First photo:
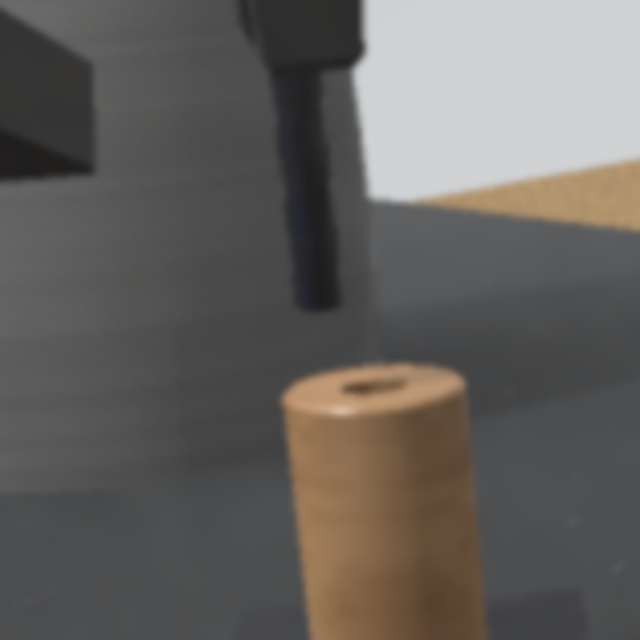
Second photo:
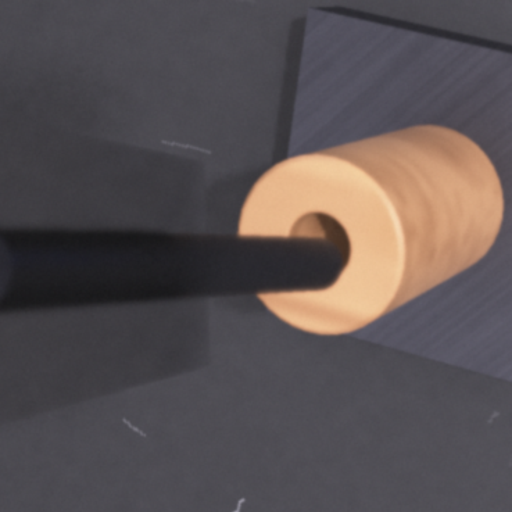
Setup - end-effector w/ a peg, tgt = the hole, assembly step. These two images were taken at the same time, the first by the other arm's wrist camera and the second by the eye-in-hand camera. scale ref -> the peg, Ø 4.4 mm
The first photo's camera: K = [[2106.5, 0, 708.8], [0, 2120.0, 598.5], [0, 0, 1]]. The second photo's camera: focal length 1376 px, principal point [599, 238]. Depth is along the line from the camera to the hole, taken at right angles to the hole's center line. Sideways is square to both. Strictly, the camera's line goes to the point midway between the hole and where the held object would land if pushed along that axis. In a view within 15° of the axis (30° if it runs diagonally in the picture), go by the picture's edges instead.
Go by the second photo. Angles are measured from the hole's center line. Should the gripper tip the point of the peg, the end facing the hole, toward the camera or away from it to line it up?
Toward the camera
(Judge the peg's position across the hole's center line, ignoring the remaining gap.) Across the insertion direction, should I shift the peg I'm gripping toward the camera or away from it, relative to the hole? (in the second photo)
I should shift it away from the camera.
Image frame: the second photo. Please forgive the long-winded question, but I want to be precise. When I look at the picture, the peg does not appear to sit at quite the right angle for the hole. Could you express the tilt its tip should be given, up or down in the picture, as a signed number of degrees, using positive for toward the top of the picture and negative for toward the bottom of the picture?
+10°
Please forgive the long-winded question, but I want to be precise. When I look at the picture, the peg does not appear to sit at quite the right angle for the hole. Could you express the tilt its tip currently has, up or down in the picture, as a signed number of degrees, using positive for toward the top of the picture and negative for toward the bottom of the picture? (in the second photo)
-10°
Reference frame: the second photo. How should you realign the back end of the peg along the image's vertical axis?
Tilt it down
